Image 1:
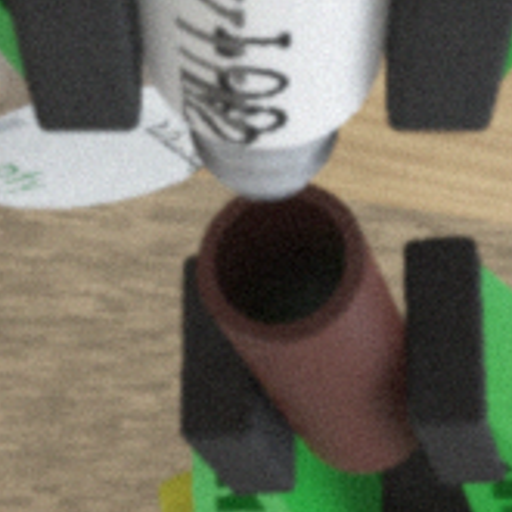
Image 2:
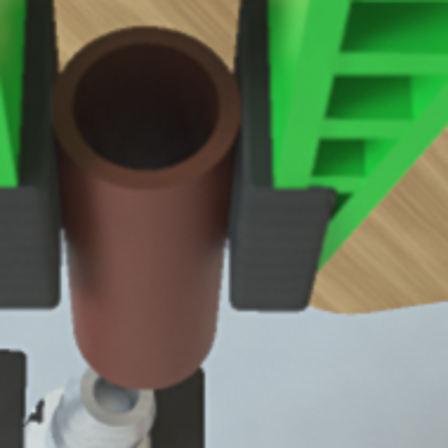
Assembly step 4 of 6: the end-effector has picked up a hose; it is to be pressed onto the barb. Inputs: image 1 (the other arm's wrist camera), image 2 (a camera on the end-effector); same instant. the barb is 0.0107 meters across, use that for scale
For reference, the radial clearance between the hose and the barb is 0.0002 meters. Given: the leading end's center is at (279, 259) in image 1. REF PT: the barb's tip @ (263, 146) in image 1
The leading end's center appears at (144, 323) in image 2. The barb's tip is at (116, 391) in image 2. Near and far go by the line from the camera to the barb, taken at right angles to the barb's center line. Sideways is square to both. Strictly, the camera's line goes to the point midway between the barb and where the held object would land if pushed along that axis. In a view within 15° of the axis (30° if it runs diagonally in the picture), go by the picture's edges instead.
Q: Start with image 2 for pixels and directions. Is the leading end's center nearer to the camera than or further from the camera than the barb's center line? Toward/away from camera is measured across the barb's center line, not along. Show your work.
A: Image 2: leading end at (144, 323), barb at (116, 391)
Image 1: leading end at (279, 259), barb at (263, 146)
Let g be the gap along the axis, d the offset away from image 2's camera, and s the offset to the right in image 2
s ≈ -0.8 mm
In image 2 it looks 7.2 mm out along the axis: 0.39 g + 0.92 d + 0.01 s = 7.2
In image 1 it looks 9.2 mm out along the axis: 0.39 g - 0.83 d + 0.4 s = 9.2
Solving: g = 21.6 mm, d = -1.3 mm
Answer: Nearer

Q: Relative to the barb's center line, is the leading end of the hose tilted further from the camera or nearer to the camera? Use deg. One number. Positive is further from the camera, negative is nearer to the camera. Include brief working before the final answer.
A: Leading end at (144, 323)
30 mm back along its center line: (145, 180)
If it were straight, that would be at (220, 183)
The difference has a component of 29.1 px nearer to the camera
At about 10.55 px/mm, that's 29.1 / 10.55 = 2.8 mm
Its tail end leans asin(2.8 / 30) = 5° that way, so its leading end points further from the camera
Answer: 5
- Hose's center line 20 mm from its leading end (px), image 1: (323, 335)
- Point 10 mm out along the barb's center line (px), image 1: (263, 197)
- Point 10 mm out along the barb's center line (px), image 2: (134, 359)
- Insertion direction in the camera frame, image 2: [-0.21, 0.41, 0.89]
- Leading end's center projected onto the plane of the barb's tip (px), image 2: (104, 398)
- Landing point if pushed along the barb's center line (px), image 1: (282, 157)

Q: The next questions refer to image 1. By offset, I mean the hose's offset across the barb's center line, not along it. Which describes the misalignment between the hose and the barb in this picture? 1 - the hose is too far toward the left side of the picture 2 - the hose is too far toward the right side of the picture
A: 2

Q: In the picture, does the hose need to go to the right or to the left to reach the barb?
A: It needs to go to the left.
